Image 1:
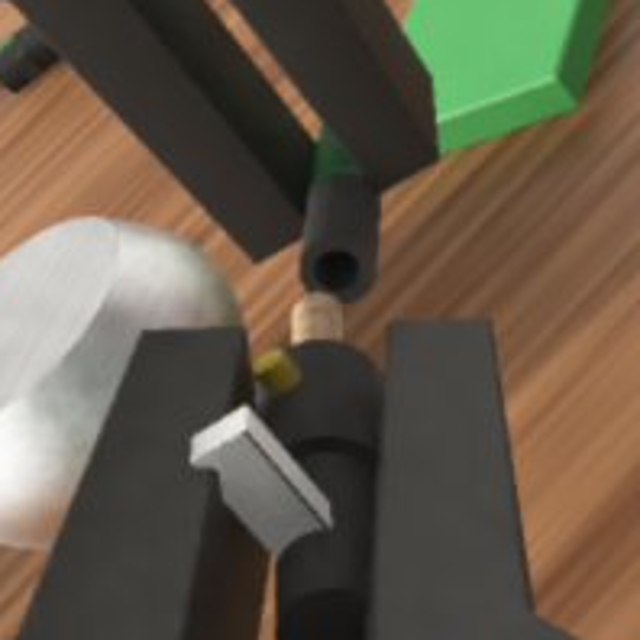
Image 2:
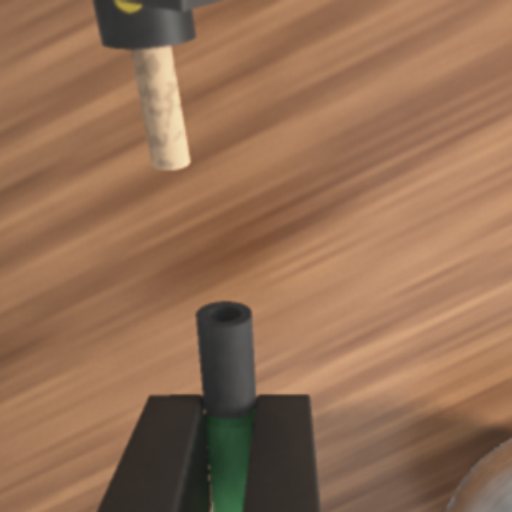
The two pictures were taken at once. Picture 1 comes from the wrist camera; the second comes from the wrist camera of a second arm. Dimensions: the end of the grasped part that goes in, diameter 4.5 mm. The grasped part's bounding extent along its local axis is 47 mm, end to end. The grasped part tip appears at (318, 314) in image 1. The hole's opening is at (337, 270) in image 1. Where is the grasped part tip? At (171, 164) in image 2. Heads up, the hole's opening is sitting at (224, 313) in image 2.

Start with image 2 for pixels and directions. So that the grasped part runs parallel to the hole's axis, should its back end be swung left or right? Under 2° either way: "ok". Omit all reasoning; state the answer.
Right
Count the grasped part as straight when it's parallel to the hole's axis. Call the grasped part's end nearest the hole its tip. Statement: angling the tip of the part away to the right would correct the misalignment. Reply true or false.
false
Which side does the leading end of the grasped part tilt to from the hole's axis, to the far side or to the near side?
Near side
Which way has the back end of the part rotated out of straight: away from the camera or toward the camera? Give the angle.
Away from the camera, 2°
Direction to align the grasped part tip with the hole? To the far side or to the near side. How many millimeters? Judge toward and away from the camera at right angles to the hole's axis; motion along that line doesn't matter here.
6.3 mm to the far side
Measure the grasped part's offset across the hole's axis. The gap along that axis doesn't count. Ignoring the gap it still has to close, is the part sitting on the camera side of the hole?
Yes
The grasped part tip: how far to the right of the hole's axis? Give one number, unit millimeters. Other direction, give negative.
-5.1
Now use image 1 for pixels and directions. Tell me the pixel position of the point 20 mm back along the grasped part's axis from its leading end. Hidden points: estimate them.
(323, 429)
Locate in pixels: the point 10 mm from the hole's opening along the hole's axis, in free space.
(331, 318)
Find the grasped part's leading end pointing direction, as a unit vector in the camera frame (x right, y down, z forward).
[-0.18, -0.51, 0.84]
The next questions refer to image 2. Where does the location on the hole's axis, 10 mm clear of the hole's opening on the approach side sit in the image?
(219, 248)
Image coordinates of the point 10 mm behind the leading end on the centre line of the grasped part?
(156, 79)
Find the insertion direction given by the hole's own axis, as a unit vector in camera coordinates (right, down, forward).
[-0.05, 0.83, 0.55]
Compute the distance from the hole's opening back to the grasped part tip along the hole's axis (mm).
24.1
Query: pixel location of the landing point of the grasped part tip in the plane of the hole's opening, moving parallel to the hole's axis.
(187, 337)
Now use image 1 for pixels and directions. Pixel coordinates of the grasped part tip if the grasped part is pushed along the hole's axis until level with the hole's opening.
(333, 198)
